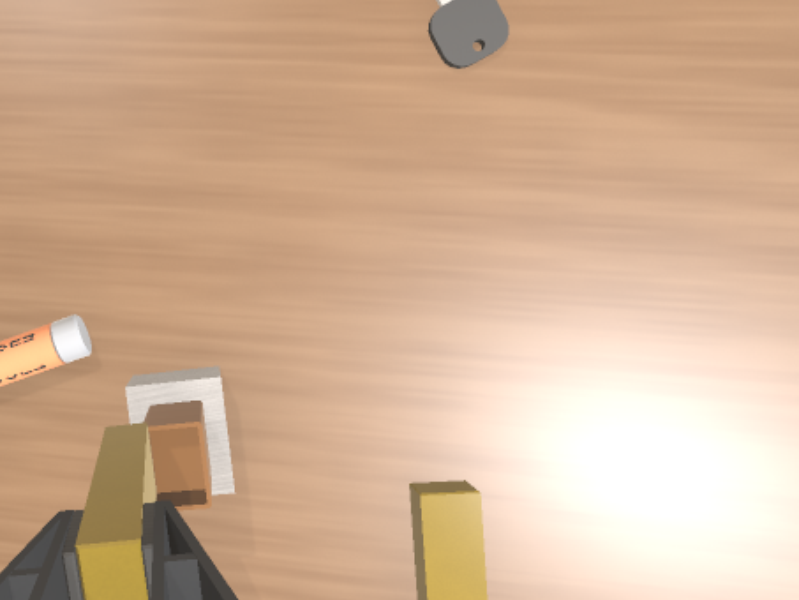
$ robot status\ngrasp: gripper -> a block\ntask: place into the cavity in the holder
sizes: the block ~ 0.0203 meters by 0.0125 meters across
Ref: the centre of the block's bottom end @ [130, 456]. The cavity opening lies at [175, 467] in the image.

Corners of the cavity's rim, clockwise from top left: [144, 431], [197, 426], [207, 504], [154, 508]
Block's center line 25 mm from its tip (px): [126, 491]
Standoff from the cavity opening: 5 mm
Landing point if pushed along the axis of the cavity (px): [132, 452]
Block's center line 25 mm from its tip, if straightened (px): [120, 484]
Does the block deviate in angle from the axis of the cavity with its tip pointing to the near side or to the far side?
Near side
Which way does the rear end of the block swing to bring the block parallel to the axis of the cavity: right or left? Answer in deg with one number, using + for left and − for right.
5
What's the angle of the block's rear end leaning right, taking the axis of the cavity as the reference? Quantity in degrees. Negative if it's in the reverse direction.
5
